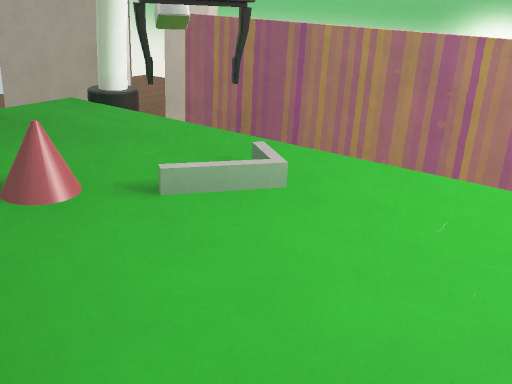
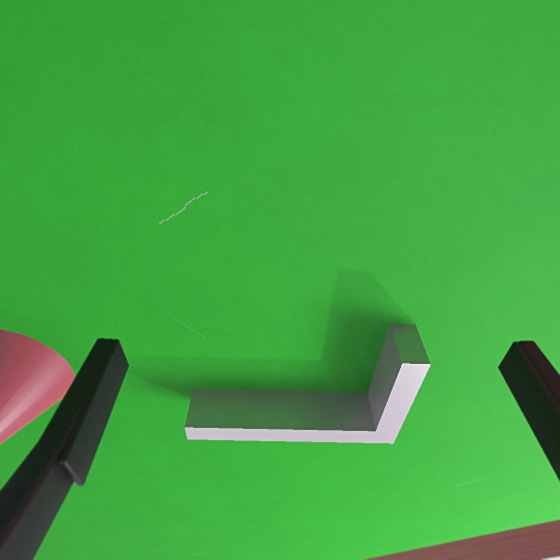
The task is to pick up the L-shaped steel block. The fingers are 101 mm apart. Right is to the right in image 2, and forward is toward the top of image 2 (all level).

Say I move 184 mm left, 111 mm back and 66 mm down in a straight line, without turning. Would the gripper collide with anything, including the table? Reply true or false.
false
